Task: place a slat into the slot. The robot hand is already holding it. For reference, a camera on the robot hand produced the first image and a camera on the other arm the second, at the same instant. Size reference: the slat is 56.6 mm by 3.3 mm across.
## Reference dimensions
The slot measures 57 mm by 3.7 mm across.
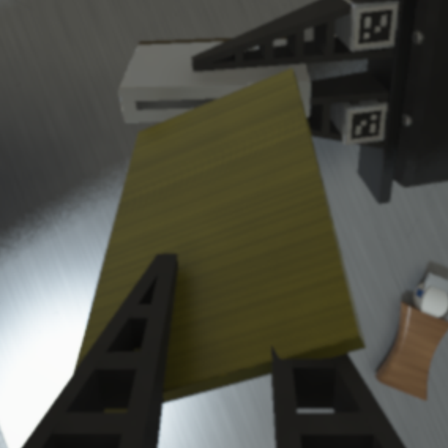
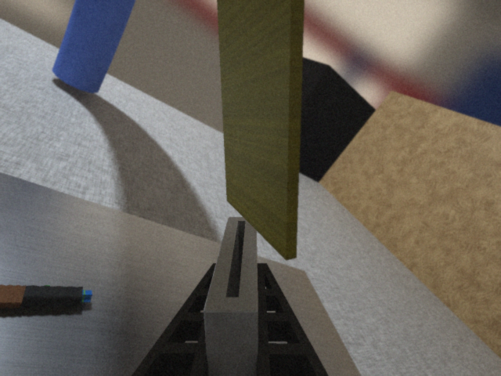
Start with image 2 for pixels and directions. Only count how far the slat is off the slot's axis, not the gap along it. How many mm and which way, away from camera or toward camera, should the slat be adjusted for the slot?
1.0 mm away from the camera.

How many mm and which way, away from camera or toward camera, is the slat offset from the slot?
1.0 mm toward the camera.

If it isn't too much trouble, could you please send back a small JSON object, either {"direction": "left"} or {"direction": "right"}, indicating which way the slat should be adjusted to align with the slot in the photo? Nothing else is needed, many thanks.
{"direction": "left"}

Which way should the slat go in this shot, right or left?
It should go left.

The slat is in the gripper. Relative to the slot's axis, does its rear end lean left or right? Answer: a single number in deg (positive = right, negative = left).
-1

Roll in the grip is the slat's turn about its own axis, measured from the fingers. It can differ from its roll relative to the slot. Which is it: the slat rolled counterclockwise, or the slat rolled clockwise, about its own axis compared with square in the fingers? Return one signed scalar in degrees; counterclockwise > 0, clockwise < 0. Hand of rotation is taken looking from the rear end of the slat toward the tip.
23

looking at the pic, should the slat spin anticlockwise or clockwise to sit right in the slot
clockwise

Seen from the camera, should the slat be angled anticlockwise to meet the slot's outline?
No
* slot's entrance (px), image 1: [214, 103]
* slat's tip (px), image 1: [214, 104]
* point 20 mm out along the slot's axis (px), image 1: [212, 132]
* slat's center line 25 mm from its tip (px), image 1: [212, 146]
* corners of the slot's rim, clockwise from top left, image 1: [135, 101], [294, 95], [294, 105], [136, 110]
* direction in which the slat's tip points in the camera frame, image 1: [0.02, -0.49, 0.87]
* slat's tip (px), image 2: [252, 222]
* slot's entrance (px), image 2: [238, 248]
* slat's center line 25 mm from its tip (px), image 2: [251, 156]
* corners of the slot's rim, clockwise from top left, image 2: [238, 220], [245, 220], [238, 297], [225, 297]
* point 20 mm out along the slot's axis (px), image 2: [237, 199]
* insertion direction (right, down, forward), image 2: [0.01, 0.97, 0.26]
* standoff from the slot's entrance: 11.3 mm
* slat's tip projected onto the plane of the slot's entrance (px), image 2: [252, 249]
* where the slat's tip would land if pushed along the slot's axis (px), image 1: [215, 89]
